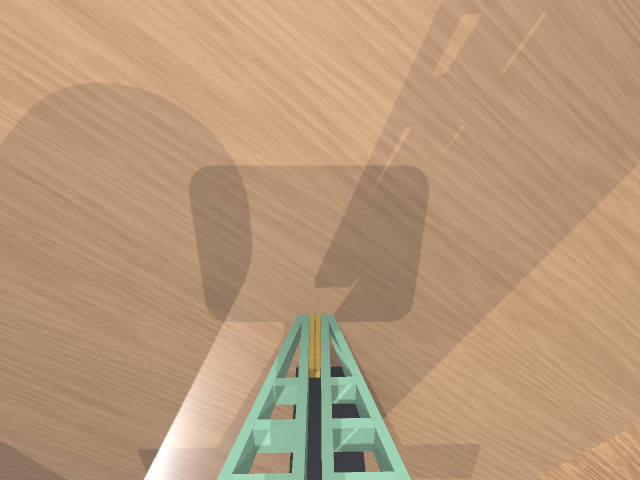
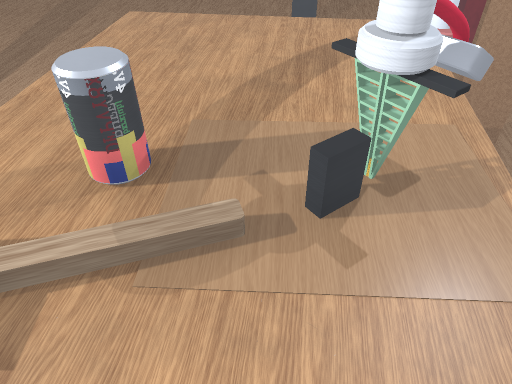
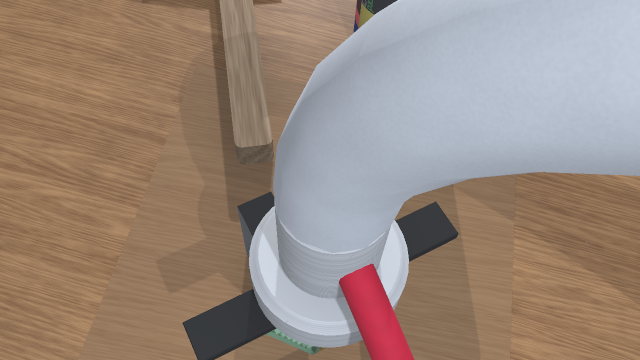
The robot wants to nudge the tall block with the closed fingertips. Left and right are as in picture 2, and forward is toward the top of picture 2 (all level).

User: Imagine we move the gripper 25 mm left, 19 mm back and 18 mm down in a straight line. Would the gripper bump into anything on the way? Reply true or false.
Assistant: true
